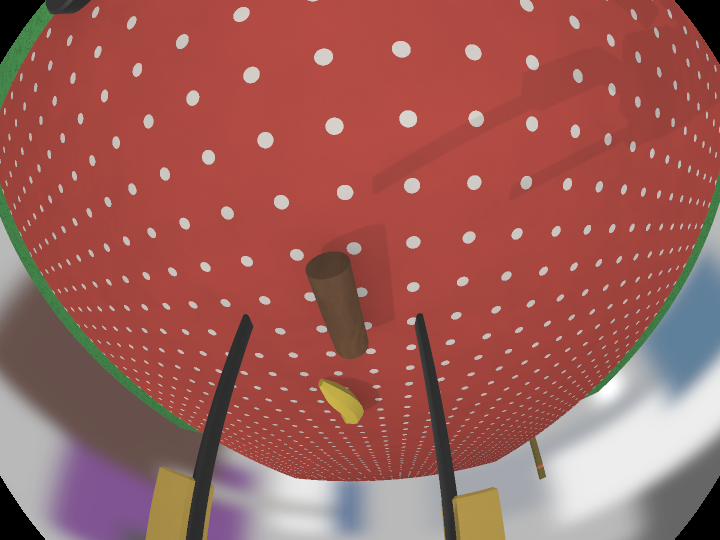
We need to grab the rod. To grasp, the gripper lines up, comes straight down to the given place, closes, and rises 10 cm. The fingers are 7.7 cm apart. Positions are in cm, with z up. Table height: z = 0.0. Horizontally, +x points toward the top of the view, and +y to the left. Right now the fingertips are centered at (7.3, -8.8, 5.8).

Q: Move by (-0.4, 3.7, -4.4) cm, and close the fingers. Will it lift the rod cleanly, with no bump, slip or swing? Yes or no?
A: No

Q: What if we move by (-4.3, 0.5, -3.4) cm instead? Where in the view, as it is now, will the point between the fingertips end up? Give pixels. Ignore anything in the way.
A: (332, 325)

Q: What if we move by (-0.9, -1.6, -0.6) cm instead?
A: (365, 324)

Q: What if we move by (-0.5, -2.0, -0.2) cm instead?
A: (374, 326)

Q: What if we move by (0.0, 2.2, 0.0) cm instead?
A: (283, 320)

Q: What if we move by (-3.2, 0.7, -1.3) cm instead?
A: (324, 340)

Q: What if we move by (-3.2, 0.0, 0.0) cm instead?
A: (335, 359)

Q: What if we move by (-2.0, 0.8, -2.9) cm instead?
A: (323, 305)
